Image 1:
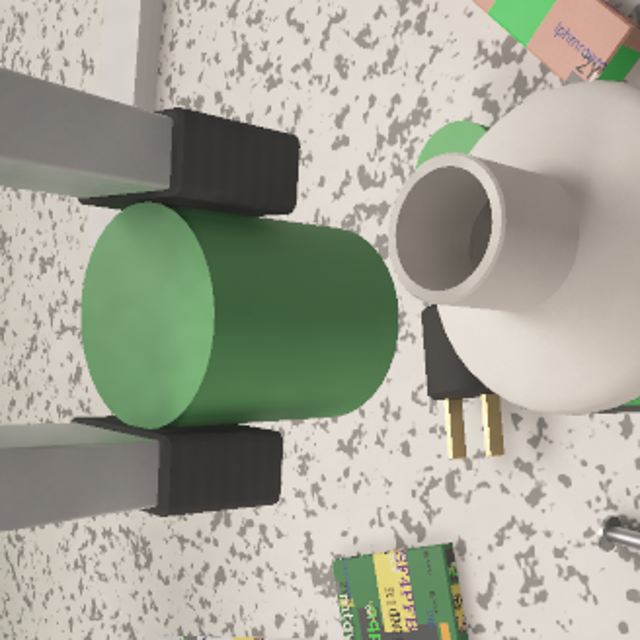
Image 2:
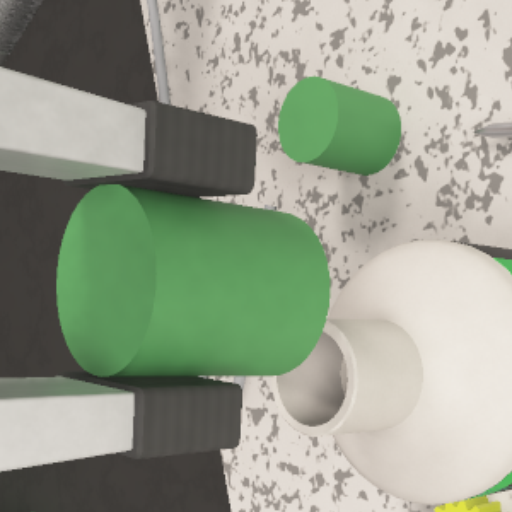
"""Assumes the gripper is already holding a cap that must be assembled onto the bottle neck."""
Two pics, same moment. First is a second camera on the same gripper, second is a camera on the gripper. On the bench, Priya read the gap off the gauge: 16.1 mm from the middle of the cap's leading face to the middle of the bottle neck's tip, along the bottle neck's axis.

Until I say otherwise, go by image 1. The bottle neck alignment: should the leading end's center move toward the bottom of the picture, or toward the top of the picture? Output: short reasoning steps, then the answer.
Leading end at (327, 323), bottle neck at (441, 229)
Gap along the axis ≈ 16.1 mm
Pushed straight on, it lands at (404, 328)
Its miss has a component of 103.4 px toward the bottom of the picture
Scale that way ≈ 6.95 px/mm
Offset = 103.4 / 6.95 = 14.9 mm
Final answer: Up
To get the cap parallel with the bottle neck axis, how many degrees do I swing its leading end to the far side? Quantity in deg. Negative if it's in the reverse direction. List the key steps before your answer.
Leading end at (327, 323)
30 mm back along its center line: (150, 317)
If it were straight, that would be at (144, 311)
The difference has a component of 5.6 px to the near side
At about 4.9 px/mm, that's 5.6 / 4.9 = 1.1 mm
Its tail end leans asin(1.1 / 30) = 2° that way, so its leading end points to the far side
Final answer: -2
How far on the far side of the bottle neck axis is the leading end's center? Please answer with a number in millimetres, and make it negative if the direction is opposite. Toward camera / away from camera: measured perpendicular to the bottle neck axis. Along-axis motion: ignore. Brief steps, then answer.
Image 1: leading end at (327, 323), bottle neck at (441, 229)
Image 2: leading end at (273, 294), bottle neck at (310, 377)
Let g be the gap along the axis, d the offset away from image 1's camera, and s the offset downward in image 1
s ≈ 14.9 mm
In image 1 it looks 12.8 mm out along the axis: 0.64 g + 0.77 d - 0.06 s = 12.8
In image 2 it looks 5.4 mm out along the axis: 0.69 g - 0.71 d - 0.17 s = 5.4
Solving: g = 16.1 mm, d = 4.4 mm
Final answer: 4.4
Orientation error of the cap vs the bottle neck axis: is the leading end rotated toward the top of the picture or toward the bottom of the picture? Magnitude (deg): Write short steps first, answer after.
Leading end at (327, 323)
30 mm back along its center line: (150, 317)
If it were straight, that would be at (144, 311)
The difference has a component of 4.8 px toward the bottom of the picture
At about 8.62 px/mm, that's 4.8 / 8.62 = 0.6 mm
Its tail end leans asin(0.6 / 30) = 1° that way, so its leading end points toward the top of the picture
Final answer: Up, 1 degree
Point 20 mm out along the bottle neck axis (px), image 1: (343, 211)
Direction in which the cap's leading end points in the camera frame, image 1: [0.71, -0.07, 0.70]
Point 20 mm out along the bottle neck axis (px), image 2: (226, 381)
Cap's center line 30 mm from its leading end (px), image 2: (109, 281)
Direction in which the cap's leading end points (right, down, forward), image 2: [0.75, -0.02, 0.66]
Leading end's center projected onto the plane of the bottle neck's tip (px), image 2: (340, 298)
